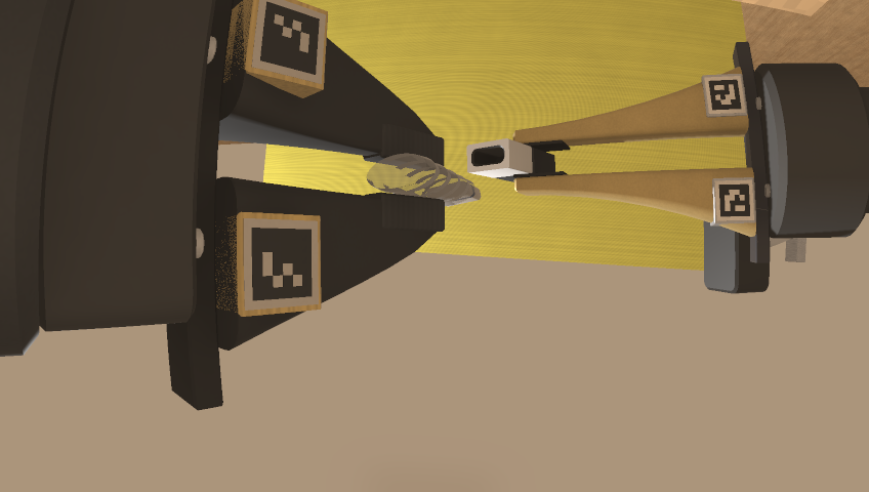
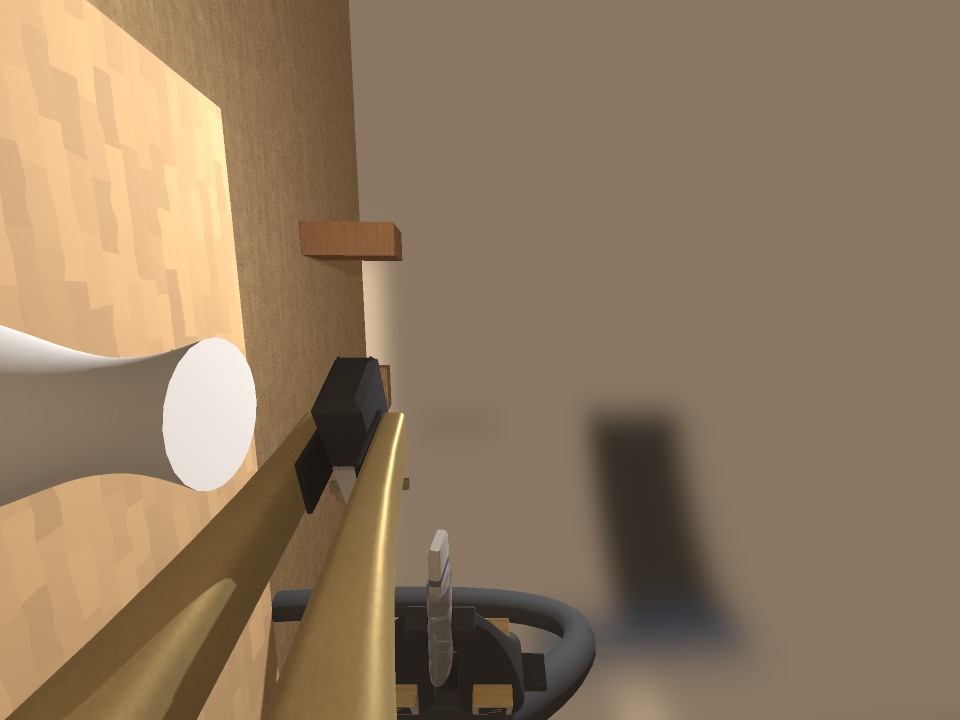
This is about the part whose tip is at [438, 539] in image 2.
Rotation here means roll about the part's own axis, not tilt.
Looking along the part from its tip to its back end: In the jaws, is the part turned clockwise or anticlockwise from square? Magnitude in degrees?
10 degrees clockwise
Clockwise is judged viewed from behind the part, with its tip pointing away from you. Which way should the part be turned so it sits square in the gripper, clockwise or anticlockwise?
Clockwise
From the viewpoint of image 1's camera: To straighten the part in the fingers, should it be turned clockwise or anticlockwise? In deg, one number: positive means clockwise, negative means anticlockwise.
10
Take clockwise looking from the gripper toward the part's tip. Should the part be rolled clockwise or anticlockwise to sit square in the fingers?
Clockwise
